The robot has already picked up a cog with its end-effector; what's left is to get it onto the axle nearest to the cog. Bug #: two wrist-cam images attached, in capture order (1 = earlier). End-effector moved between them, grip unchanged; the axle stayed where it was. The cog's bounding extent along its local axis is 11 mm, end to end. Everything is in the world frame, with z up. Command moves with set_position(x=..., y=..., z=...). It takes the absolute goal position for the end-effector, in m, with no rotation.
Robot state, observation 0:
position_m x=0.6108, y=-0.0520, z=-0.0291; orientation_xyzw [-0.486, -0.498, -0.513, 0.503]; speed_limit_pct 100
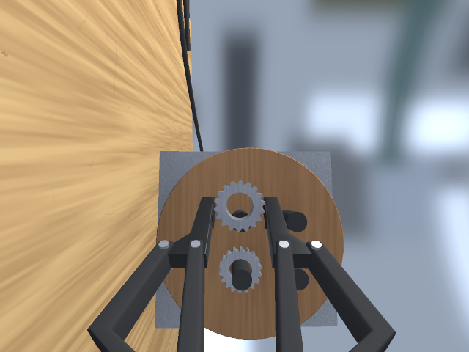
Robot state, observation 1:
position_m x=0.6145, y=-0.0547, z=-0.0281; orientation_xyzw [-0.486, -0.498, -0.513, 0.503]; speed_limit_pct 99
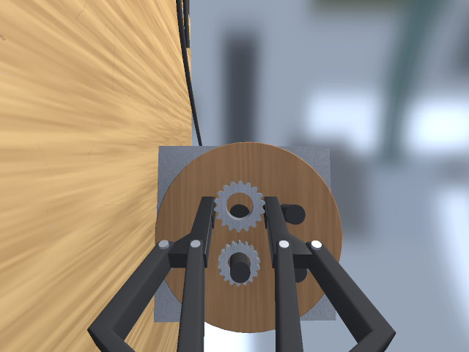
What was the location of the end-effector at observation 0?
x=0.6108, y=-0.0520, z=-0.0291
